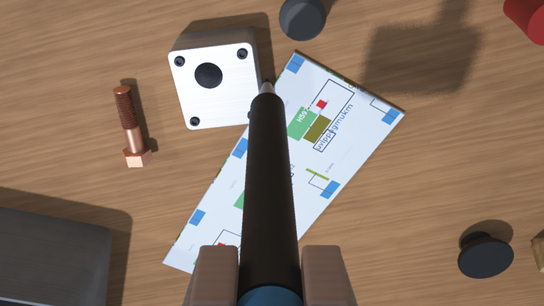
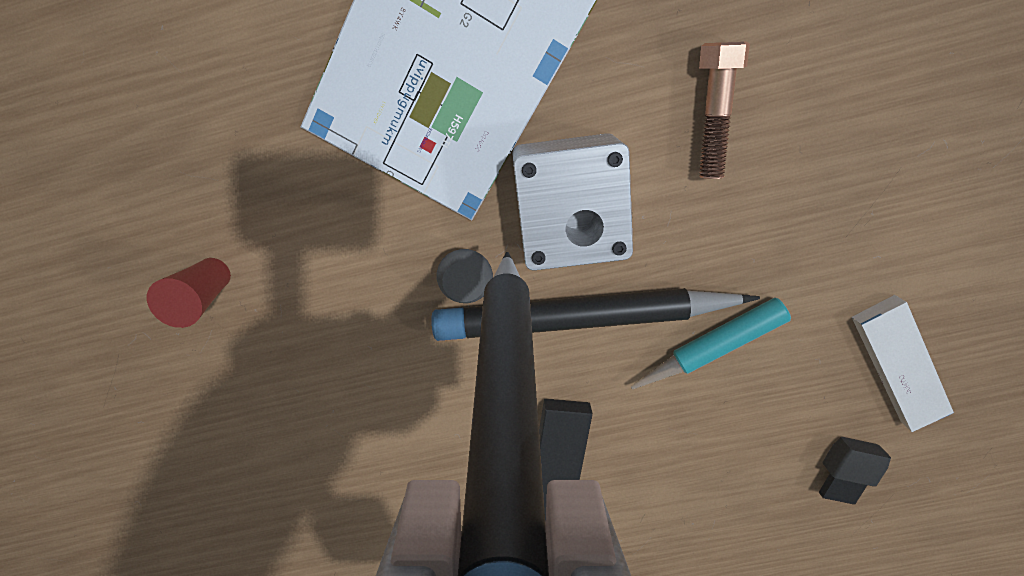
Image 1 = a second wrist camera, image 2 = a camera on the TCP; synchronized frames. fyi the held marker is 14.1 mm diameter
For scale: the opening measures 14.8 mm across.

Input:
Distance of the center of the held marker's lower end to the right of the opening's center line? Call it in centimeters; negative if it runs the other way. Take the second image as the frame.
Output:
-3.02
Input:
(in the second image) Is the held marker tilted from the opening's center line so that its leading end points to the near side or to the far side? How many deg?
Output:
3.0° to the near side
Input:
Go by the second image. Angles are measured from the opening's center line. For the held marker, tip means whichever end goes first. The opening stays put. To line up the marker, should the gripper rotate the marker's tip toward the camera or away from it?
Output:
Rotate the tip 3.0° away from the camera.
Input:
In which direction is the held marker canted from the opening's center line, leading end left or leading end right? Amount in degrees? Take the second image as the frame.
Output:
1.4° right
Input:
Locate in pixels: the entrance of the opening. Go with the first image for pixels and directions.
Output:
x=208, y=75
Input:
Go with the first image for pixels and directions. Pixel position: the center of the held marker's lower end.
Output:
x=267, y=79
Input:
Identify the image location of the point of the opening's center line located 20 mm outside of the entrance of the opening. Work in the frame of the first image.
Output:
x=203, y=92
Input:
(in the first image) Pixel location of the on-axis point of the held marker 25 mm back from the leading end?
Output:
x=267, y=101
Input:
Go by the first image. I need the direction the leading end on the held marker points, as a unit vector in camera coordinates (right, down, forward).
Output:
[-0.01, -0.50, 0.87]
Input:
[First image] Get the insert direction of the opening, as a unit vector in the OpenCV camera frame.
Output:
[0.00, -0.55, 0.84]
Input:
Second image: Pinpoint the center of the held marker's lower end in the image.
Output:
x=507, y=253
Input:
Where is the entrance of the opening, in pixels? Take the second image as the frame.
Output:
x=584, y=228
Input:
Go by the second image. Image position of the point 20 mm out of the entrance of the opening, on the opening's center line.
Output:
x=592, y=245
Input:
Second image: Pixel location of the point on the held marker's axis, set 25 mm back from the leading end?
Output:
x=506, y=283
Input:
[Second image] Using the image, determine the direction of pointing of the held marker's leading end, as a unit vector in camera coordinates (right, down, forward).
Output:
[0.01, -0.44, 0.90]
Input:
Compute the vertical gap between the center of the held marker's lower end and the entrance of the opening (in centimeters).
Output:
1.56
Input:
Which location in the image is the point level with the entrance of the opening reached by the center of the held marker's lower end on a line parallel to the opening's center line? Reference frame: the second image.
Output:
x=506, y=240
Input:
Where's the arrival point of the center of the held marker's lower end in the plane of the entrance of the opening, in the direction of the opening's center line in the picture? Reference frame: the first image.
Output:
x=267, y=66
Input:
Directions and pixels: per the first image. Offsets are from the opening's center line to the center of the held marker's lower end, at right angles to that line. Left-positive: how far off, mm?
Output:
-28.5 mm
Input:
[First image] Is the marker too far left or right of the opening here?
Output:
right
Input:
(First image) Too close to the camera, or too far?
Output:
Too close.
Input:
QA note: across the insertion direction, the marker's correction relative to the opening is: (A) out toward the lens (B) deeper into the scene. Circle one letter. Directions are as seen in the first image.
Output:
B
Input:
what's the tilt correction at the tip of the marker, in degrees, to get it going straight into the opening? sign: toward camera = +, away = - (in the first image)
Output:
+3.3°
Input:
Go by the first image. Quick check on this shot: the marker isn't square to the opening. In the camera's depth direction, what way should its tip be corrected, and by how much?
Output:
Toward the camera, 3.3°
